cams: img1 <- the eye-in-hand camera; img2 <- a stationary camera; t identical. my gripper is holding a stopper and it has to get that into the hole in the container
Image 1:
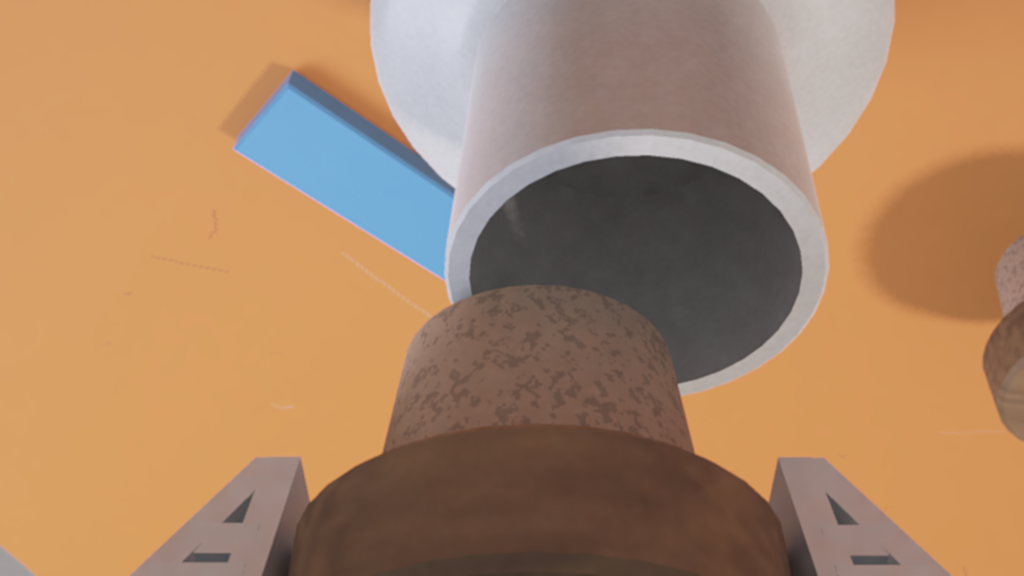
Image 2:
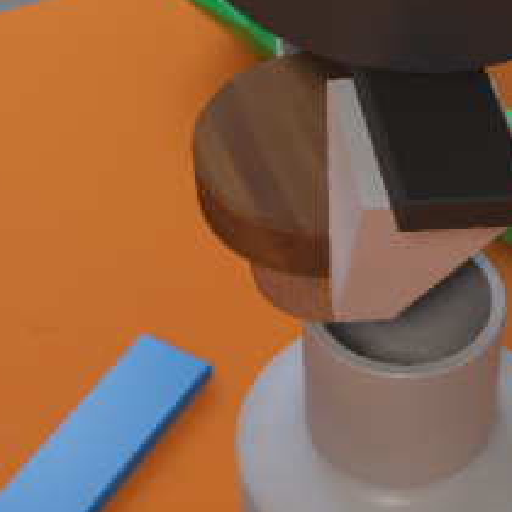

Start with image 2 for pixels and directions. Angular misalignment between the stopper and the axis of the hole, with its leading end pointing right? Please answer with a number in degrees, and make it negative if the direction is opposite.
1
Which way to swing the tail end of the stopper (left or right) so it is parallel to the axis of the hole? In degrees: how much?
1° right
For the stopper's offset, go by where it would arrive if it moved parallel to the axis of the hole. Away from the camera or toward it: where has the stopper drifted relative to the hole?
Away from it
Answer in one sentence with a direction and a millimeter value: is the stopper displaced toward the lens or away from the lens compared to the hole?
It is displaced 6.7 mm away from the lens.
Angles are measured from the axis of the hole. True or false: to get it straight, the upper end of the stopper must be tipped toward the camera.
False
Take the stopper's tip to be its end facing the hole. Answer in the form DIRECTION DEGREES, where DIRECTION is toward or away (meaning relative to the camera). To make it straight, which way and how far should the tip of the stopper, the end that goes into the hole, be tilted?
toward 3
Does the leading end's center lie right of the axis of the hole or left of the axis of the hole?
Left
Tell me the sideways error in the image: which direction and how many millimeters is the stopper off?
Left, 14.3 mm
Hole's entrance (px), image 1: (633, 285)
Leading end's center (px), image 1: (537, 375)
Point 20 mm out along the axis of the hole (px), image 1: (638, 448)
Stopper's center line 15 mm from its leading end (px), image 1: (538, 495)
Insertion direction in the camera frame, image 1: [0.06, -0.71, 0.70]
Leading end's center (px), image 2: (328, 262)
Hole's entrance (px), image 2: (403, 296)
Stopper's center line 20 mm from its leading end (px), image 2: (325, 189)
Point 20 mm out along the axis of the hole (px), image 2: (407, 220)
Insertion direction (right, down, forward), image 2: [-0.03, 0.73, 0.68]
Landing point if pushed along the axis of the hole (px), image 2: (328, 269)
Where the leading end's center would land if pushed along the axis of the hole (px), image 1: (538, 361)
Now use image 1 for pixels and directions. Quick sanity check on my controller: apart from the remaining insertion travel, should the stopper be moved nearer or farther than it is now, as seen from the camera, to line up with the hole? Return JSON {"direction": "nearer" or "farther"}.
{"direction": "nearer"}
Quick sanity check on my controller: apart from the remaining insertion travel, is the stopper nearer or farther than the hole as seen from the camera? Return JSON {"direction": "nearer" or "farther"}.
{"direction": "farther"}
